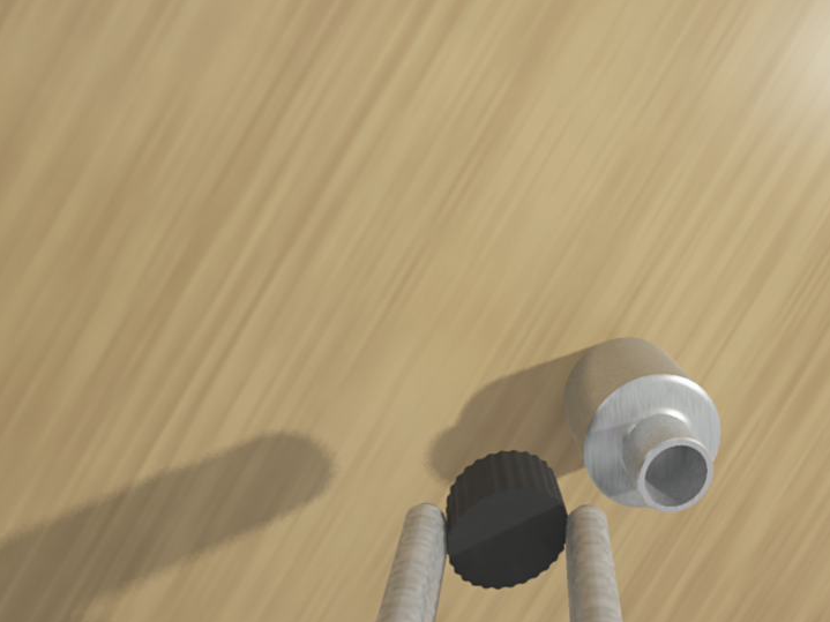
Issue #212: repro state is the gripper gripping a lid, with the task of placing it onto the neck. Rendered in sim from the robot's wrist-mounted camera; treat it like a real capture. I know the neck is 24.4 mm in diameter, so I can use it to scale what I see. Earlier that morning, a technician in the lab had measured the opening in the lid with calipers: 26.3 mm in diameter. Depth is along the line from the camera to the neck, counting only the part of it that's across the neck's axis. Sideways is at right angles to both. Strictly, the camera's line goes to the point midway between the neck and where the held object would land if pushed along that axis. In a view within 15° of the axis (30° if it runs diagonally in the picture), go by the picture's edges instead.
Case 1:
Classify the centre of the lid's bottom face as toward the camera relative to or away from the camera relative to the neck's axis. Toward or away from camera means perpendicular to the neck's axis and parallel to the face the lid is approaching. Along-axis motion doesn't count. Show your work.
Leading end at (503, 498), neck at (676, 476)
Gap along the axis ≈ 5.0 mm
Pushed straight on, it lands at (501, 484)
Its miss has a component of 67.4 px toward the camera
Scale that way ≈ 3.04 px/mm
Offset = 67.4 / 3.04 = 22.2 mm
Answer: Toward

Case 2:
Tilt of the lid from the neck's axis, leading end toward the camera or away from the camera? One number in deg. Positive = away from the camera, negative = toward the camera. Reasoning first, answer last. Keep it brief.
Leading end at (503, 498)
10 mm back along its center line: (508, 532)
If it were straight, that would be at (506, 528)
The difference has a component of 4.2 px away from the camera
At about 3.53 px/mm, that's 4.2 / 3.53 = 1.2 mm
Its rear end leans asin(1.2 / 10) = 7° that way, so its leading end points toward the camera
Answer: -7

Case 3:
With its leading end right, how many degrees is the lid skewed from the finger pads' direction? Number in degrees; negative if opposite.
-12

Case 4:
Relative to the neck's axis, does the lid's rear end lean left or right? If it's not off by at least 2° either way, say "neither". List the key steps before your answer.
Leading end at (503, 498)
10 mm back along its center line: (508, 532)
If it were straight, that would be at (506, 528)
The difference has a component of 0.3 px right
At about 4.18 px/mm, that's 0.3 / 4.18 = 0.1 mm
Its rear end leans asin(0.1 / 10) = 1° that way, so its leading end points left
Answer: neither
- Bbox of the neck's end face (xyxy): [639, 439, 712, 511]
